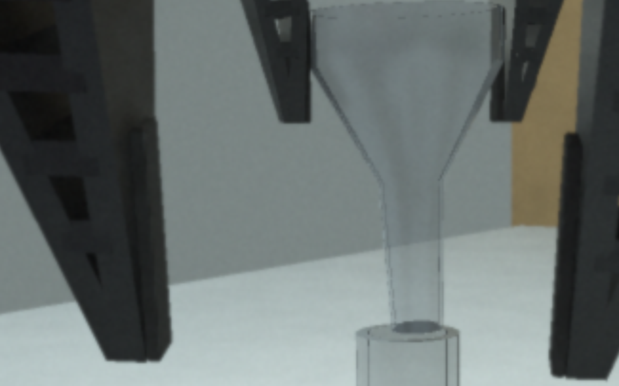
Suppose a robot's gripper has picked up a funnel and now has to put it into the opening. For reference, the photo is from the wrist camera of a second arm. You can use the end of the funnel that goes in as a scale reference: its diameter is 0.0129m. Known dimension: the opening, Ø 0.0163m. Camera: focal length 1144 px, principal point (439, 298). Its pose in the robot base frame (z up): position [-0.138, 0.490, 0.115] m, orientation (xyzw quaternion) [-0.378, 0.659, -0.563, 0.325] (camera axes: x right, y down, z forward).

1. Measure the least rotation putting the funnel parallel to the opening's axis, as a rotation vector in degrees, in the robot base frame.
[2, 0, 0]
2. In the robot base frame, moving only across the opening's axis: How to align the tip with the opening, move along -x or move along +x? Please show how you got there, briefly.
Move right ≈ -1.9 mm, along [-0.48, -0.88, 0.00]
Move farther from the camera ≈ 4.9 mm, along [0.88, -0.48, 0.00]
x: -1.9 × -0.48 + 4.9 × 0.88 = 5.2 mm
Answer: +x
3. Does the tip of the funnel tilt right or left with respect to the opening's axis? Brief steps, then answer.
Tip at (417, 328)
50 mm back along its center line: (406, 73)
If it were straight, that would be at (415, 73)
The difference has a component of 9.0 px left
At about 5.21 px/mm, that's 9.0 / 5.21 = 1.7 mm
Its top leans asin(1.7 / 50) = 2° that way, so its tip points right
Answer: Right
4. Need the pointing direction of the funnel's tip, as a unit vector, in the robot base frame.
[0.00, -0.04, -1.00]
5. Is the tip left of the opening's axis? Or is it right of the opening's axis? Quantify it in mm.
1.9 mm right
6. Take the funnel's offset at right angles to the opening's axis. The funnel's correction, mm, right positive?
-1.9 mm
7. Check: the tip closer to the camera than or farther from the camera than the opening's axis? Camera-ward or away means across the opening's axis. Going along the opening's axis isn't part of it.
Closer
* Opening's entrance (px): (407, 332)
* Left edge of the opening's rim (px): (367, 332)
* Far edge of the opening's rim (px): (407, 325)
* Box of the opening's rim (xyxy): [367, 325, 447, 339]
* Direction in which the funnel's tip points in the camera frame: [0.04, 0.98, 0.17]
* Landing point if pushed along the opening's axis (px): (417, 336)
